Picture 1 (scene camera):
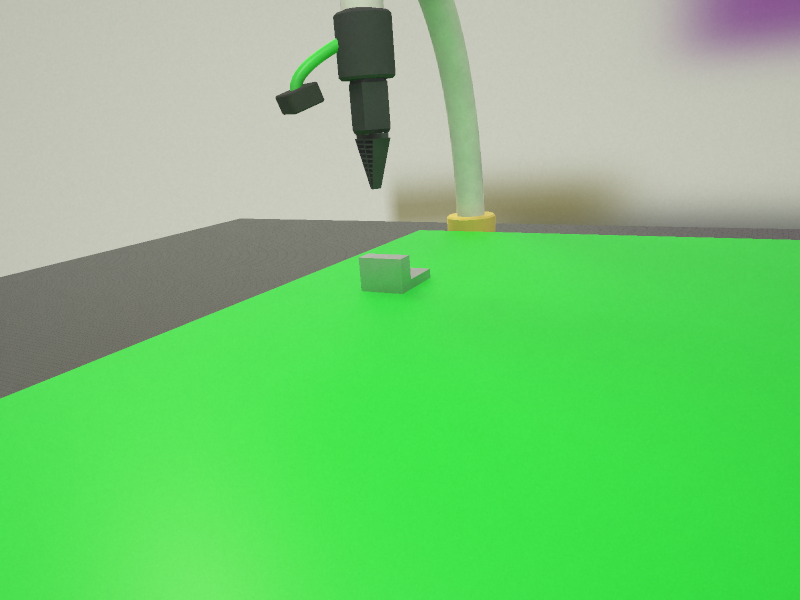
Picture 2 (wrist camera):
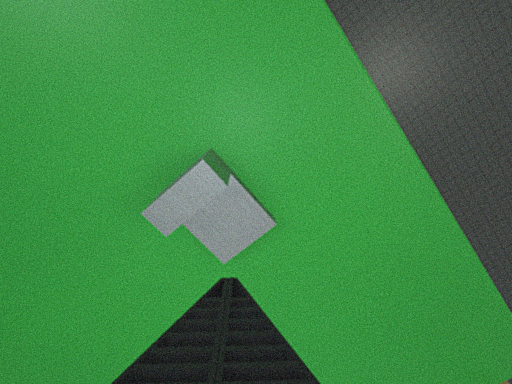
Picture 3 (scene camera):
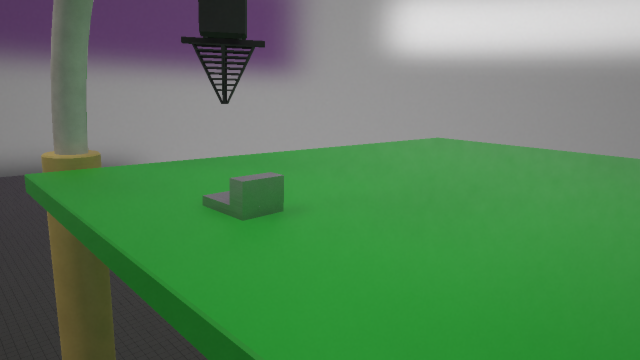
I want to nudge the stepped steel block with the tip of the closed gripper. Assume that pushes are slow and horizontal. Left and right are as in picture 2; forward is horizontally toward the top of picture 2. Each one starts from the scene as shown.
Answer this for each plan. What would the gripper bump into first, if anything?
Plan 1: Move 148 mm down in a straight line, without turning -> The stepped steel block
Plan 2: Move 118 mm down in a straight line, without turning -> The stepped steel block
